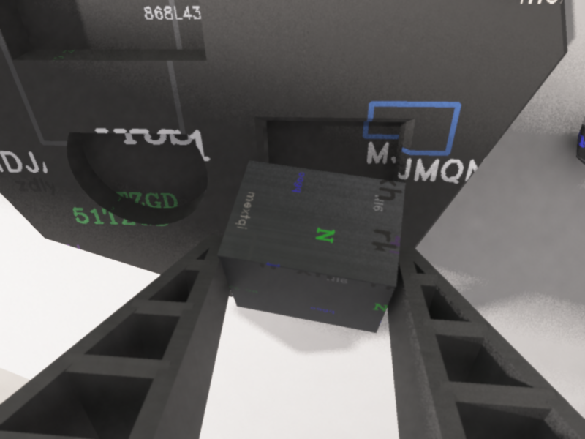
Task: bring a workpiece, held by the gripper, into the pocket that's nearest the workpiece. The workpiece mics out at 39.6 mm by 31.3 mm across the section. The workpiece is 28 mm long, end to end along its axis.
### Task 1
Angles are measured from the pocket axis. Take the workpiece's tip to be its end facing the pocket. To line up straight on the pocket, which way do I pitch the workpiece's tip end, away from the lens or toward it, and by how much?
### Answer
Away from the lens, 20°
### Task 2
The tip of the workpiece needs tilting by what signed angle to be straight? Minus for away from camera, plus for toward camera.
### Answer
-20°
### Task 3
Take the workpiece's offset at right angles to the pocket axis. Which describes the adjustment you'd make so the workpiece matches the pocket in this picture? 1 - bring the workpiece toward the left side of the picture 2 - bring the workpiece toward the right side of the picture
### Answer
2
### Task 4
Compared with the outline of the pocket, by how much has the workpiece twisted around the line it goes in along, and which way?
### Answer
Clockwise, 2°.
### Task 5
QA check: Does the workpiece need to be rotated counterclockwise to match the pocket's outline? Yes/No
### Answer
Yes
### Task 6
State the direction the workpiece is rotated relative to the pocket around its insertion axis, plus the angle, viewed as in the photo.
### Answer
clockwise, 2°
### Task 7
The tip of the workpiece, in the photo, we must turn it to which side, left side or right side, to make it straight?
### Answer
left
